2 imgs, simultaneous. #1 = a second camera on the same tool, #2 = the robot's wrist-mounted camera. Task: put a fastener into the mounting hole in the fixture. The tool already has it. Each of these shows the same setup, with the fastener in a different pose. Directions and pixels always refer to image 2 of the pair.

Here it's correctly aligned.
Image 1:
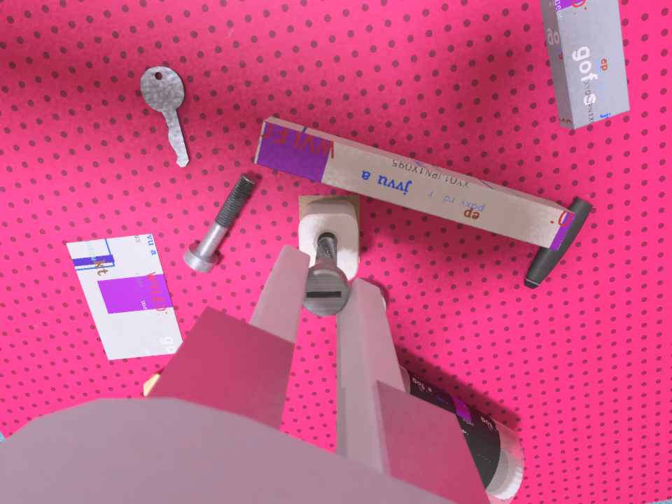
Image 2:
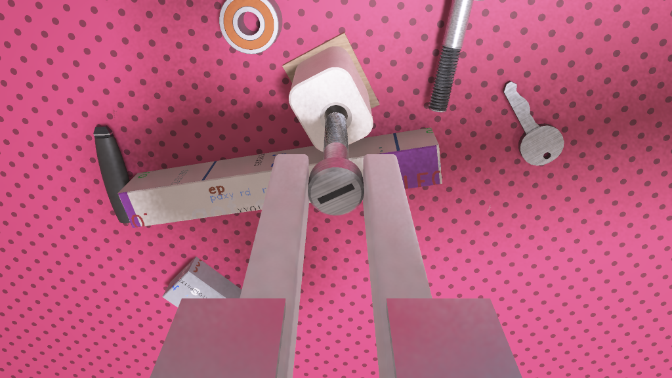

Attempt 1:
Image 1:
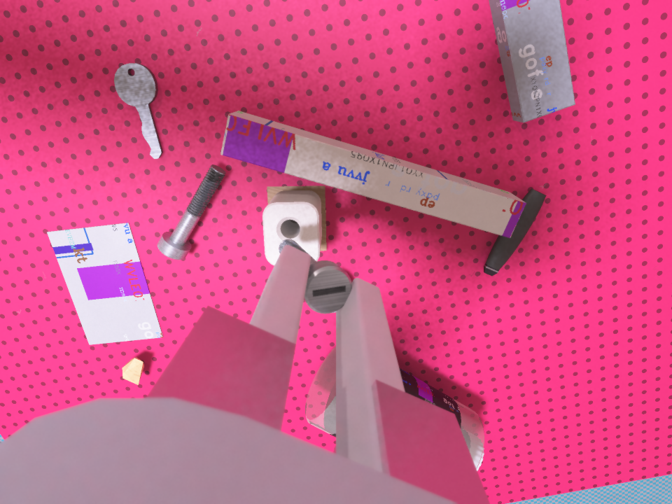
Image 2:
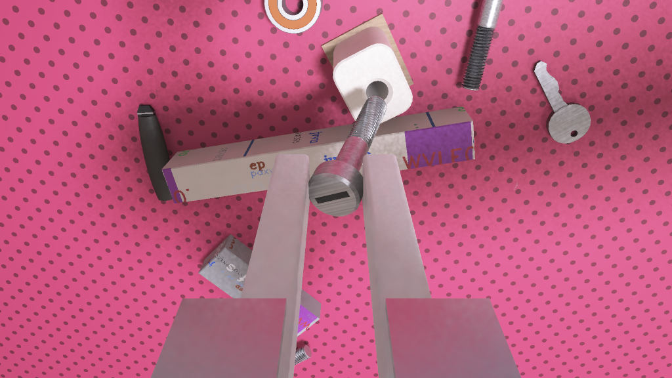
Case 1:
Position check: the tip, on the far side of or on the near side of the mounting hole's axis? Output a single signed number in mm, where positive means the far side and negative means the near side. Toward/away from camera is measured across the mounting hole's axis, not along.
-2.9
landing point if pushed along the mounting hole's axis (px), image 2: (372, 88)
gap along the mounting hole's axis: 23.6 mm
